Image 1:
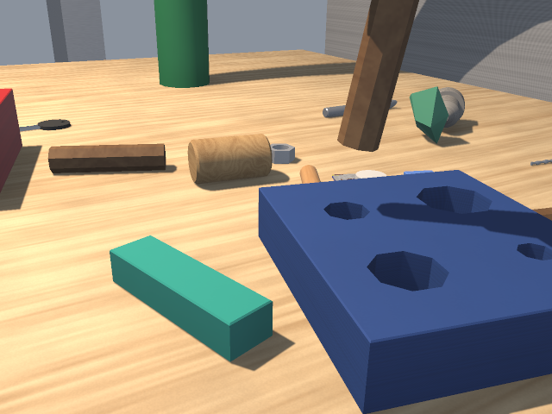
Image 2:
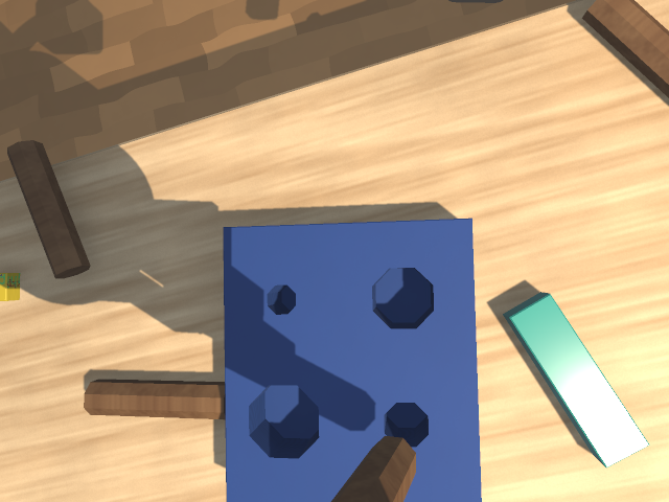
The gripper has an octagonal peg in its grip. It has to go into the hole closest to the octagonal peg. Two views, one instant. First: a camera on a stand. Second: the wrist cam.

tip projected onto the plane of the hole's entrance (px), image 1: [352, 206]
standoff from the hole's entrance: 30.2 mm
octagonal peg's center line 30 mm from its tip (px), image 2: [376, 490]
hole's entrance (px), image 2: [406, 424]
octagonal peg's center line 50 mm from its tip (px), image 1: [386, 32]
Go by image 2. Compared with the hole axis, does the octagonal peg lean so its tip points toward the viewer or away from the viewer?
away
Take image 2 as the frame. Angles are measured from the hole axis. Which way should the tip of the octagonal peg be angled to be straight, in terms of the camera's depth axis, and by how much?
Toward the camera, 2°
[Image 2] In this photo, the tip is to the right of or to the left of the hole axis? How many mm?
left, 4.8 mm
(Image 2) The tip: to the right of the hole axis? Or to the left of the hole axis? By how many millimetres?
left, 4.8 mm
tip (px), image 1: [357, 144]
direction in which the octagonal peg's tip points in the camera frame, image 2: [0.32, 0.07, 0.95]
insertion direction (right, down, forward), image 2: [0.15, 0.04, 0.99]
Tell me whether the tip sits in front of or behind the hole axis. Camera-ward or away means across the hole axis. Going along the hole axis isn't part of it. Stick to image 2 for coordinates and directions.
behind
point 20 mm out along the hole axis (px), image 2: [406, 440]
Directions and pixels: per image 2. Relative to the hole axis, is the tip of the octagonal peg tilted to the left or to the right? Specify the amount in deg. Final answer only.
right, 10°
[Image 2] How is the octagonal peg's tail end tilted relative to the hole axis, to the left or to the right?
left
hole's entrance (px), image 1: [346, 210]
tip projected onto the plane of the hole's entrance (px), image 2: [395, 433]
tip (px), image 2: [393, 459]
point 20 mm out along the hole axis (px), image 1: [349, 170]
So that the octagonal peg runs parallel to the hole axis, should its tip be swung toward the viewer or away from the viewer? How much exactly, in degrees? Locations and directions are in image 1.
away, 2°
